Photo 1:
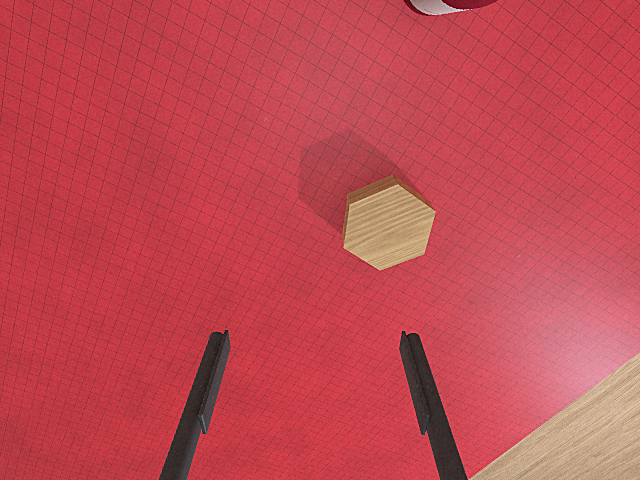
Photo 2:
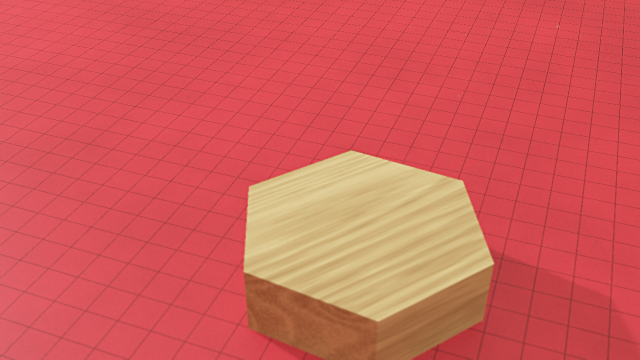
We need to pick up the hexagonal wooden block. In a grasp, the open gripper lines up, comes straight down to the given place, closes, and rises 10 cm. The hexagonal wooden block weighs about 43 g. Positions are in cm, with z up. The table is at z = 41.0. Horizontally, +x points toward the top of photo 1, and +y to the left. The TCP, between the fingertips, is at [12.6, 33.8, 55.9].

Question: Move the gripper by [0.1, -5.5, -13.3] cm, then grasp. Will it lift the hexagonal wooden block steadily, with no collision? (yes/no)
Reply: yes

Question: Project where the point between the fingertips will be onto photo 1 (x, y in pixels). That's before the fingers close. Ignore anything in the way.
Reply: [391, 207]
